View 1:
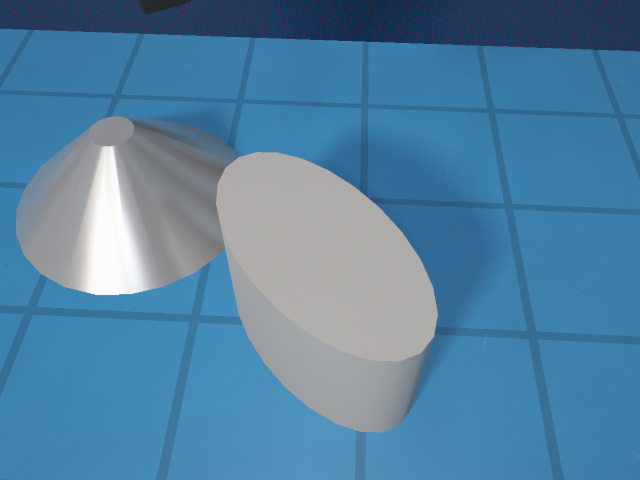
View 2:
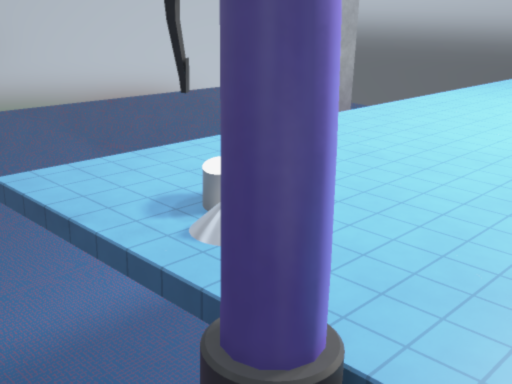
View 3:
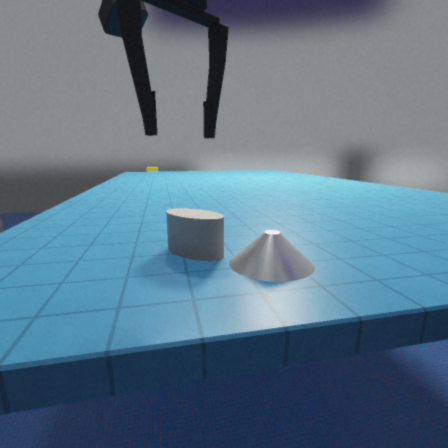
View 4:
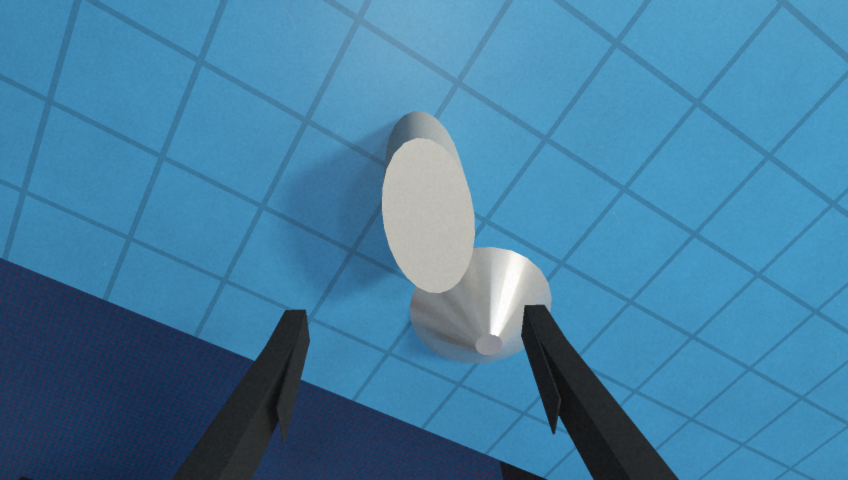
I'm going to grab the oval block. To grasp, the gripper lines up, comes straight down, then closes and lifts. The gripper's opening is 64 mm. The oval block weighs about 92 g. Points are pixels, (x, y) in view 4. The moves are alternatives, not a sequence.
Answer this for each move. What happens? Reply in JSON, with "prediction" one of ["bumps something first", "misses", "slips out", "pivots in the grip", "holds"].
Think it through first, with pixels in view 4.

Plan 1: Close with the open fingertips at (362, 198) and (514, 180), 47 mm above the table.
Way in: clear.
Between the pads: nothing. They close 3 mm short of it.
Answer: {"prediction": "misses"}

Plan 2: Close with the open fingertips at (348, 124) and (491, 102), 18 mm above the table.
Way in: clear.
The fingers overlap it by 25 mm from their tips.
They meet a corner or a slope.
That's too steep for friction to hold.
Answer: {"prediction": "slips out"}

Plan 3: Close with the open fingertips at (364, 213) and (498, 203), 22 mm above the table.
Way in: clear.
The fingers overlap it by 22 mm from their tips.
Width at the pads: 39 mm
Once gripped, the pads press on it head-on.
Weight: about 92 g
Center of mass: (426, 201), 4 mm horizontally from the middle of where it's gripped
The pads can hold that.
Answer: {"prediction": "holds"}
